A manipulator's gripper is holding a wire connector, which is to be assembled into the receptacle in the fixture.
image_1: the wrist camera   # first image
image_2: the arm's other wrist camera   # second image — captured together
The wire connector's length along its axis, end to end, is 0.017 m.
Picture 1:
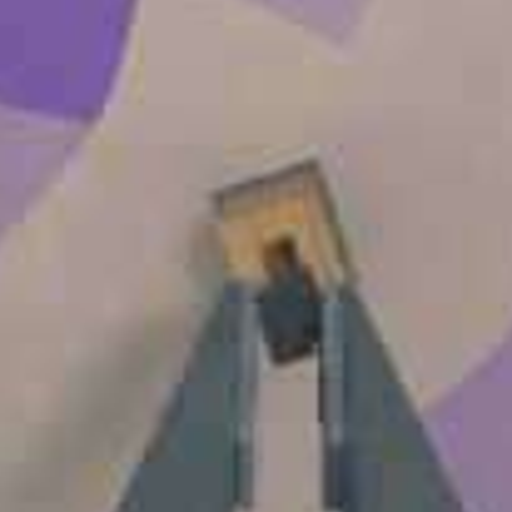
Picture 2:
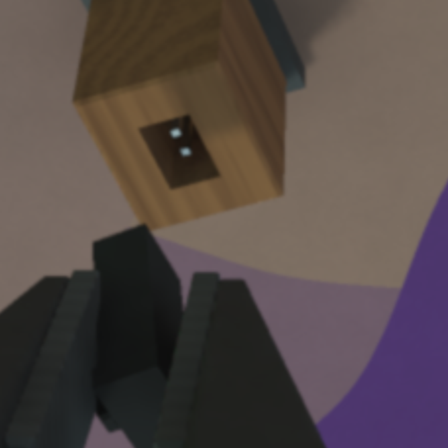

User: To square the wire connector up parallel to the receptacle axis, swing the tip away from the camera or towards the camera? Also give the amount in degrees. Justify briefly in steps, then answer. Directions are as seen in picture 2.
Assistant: If it were straight, the wire connector would be seen about 44° from end-on
It's seen about 46° from end-on
Its rear end leans 46 - 44 = 2° away from the camera, so its tip points towards the camera
=> away, 2 degrees
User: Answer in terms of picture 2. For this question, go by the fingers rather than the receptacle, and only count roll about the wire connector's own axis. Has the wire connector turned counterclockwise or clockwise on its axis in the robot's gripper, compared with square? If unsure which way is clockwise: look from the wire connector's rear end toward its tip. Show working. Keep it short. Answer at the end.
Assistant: Across its tip, its midline runs from (110, 268) to (163, 249)
Square in the fingers, that would run from (108, 261) to (165, 256)
So it's rolled about 20° counterclockwise
=> counterclockwise
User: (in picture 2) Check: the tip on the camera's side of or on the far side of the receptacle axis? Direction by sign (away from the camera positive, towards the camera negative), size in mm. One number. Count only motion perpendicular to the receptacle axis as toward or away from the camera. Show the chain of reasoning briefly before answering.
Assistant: Picture 2: tip at (136, 258), receptacle at (179, 152)
Picture 1: tip at (301, 297), receptacle at (283, 266)
Let g be the gap along the axis, d the offset away from picture 2's camera, and s the offset to the right in picture 2
s ≈ -2.8 mm
In picture 2 it looks 9.6 mm out along the axis: 0.65 g + 0.76 d + 0.01 s = 9.6
In picture 1 it looks 3.9 mm out along the axis: 0.23 g - 0.97 d - 0.09 s = 3.9
Solving: g = 15.0 mm, d = -0.2 mm
=> -0.2
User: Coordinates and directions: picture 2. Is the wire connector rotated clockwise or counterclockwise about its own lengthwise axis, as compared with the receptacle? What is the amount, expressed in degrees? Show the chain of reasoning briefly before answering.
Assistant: Across its tip, its midline runs from (110, 268) to (163, 249)
Matched to the receptacle, that would run from (110, 268) to (163, 249)
So it's rolled about 0°
=> 0 degrees
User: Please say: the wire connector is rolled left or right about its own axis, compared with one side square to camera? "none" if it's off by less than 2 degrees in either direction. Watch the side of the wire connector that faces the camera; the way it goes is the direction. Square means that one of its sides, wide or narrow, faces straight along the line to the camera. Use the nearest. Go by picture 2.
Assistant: left
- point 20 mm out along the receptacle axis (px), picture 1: (280, 301)
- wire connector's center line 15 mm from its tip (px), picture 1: (285, 322)
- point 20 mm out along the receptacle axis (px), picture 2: (164, 305)
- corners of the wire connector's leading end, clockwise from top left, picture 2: (91, 239), (145, 220), (180, 277), (128, 296)
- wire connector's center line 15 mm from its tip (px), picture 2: (147, 392)
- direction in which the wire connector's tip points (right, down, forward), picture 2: [-0.14, -0.59, 0.80]
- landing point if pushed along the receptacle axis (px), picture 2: (150, 148)
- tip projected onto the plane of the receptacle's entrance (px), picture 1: (302, 271)
